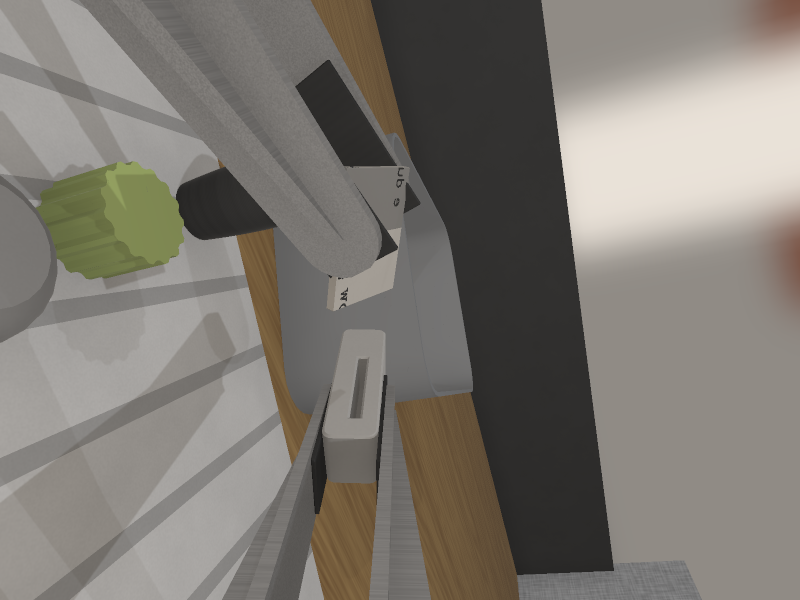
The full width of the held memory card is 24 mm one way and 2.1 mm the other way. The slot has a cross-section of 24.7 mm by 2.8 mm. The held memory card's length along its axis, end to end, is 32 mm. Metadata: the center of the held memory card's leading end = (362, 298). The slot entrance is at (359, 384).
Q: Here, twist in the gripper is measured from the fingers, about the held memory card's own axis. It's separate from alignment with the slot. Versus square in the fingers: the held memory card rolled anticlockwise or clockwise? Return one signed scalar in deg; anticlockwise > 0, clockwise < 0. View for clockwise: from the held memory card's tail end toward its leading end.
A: -22
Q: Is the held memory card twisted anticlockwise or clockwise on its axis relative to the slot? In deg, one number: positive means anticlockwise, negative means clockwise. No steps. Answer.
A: -34
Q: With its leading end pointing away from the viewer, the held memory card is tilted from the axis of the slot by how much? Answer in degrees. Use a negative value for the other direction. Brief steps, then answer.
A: If it were straight, the held memory card would be seen about 58° from end-on
It's seen about 68° from end-on
Its tail end leans 68 - 58 = 10° away from the viewer, so its leading end points toward the viewer
So: -10
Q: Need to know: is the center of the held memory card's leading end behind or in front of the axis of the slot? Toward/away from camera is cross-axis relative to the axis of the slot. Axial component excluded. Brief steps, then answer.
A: Leading end at (362, 298), slot at (359, 384)
Gap along the axis ≈ 30.2 mm
Pushed straight in, it lands at (365, 387)
Its miss has a component of 3.7 px toward the viewer
Scale that way ≈ 2.41 px/mm
Offset = 3.7 / 2.41 = 1.5 mm
So: in front
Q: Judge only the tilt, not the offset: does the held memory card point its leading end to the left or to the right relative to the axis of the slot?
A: left
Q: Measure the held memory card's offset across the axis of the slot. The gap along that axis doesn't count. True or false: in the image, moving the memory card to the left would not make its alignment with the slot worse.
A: True
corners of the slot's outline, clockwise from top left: (358, 357), (367, 357), (360, 416), (349, 416)
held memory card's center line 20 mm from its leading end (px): (371, 219)
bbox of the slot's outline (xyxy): [349, 357, 367, 416]
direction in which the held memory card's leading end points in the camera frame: [-0.14, 0.92, 0.37]
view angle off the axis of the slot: 47°
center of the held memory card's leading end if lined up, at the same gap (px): (355, 295)
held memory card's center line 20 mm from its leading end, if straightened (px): (359, 223)
